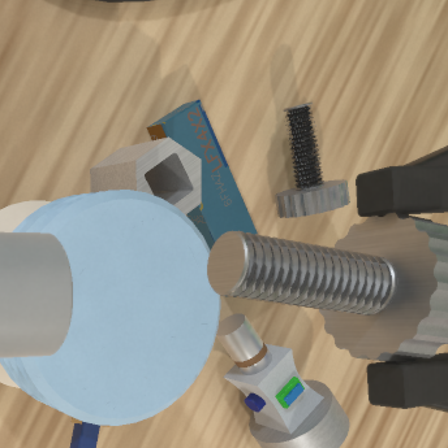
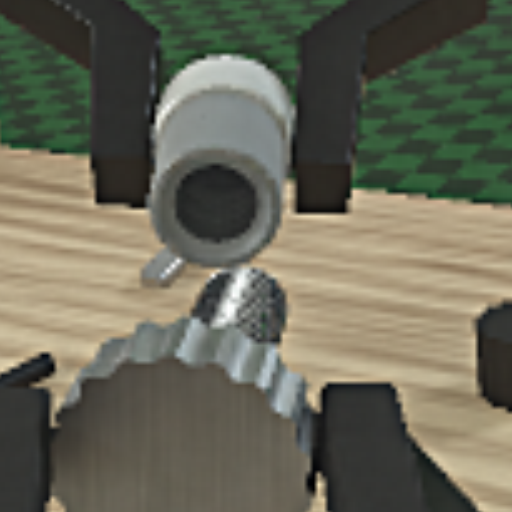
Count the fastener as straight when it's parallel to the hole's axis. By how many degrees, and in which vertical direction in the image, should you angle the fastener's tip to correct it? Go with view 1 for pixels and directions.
7° down
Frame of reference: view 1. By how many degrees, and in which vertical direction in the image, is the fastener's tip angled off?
7° up
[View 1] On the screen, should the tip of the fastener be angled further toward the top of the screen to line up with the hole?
No
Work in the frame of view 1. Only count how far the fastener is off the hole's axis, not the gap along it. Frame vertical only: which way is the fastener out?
Toward the top
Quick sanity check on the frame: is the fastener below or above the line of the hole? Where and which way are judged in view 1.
Above
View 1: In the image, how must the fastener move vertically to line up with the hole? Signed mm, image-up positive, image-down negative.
-4 mm
